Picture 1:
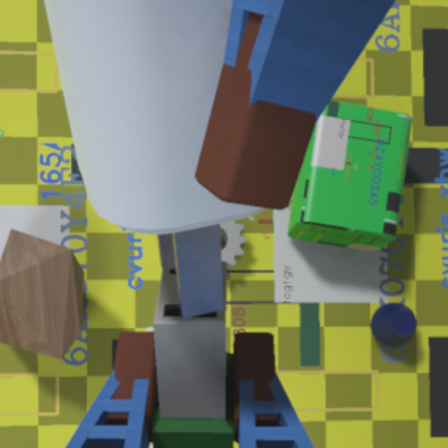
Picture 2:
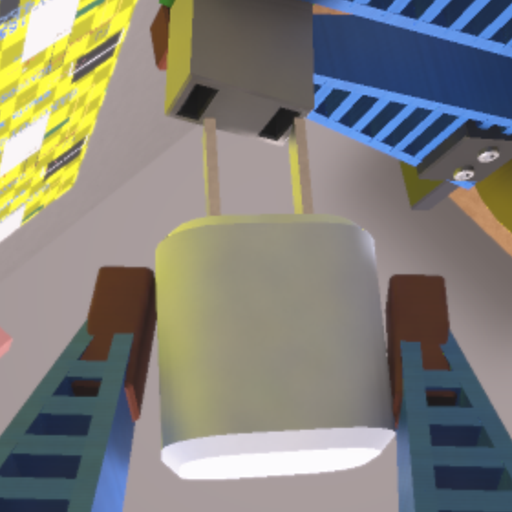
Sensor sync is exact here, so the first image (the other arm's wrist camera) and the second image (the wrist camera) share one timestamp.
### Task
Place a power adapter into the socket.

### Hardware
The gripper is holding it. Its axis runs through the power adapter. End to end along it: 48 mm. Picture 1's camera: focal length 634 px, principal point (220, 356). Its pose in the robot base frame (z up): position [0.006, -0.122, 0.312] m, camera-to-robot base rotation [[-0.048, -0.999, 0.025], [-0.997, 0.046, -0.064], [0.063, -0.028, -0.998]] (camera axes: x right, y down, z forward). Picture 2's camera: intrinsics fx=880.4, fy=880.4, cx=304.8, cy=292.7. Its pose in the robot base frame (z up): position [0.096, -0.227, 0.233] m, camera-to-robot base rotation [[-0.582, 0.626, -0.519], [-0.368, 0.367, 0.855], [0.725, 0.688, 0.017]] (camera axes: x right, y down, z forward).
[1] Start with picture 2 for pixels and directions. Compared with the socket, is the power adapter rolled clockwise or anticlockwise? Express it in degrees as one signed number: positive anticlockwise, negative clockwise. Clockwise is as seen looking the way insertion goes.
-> +18

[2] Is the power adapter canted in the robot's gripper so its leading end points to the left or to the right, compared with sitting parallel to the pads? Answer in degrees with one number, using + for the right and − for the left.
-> -6

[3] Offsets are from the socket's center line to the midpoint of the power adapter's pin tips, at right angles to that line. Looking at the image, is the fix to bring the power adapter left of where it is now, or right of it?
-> The fix is to bring it left.

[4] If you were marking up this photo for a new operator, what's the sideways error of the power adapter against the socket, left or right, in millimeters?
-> Right, 2 mm

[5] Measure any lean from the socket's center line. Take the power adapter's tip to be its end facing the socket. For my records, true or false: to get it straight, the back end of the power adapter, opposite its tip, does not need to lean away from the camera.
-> True

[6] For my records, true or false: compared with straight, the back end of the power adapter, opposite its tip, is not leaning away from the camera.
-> False

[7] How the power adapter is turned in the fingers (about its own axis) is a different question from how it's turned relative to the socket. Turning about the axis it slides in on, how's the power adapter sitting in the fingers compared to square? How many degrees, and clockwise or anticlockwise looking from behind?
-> 9 degrees clockwise

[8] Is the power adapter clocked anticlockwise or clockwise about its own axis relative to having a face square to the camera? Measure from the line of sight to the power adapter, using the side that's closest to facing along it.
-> clockwise

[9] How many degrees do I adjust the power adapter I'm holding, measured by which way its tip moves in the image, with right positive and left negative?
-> 4°

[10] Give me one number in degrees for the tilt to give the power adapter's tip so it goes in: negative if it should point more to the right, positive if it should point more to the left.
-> -4°

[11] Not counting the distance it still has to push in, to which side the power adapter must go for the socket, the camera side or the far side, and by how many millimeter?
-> To the camera side, 1 mm.

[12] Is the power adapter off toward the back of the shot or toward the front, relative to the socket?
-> Toward the back
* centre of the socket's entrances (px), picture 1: (192, 288)
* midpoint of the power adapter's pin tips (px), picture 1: (191, 288)
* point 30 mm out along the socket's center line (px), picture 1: (187, 94)
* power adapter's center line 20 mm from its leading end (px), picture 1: (180, 170)
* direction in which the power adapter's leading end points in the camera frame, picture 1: [0.04, 0.72, 0.69]
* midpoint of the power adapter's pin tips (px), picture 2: (252, 126)
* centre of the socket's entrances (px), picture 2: (238, 113)
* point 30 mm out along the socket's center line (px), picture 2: (235, 307)
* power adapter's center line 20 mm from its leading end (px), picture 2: (262, 256)
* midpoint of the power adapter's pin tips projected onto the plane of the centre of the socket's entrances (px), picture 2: (252, 118)
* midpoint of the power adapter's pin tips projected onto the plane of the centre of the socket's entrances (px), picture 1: (191, 296)
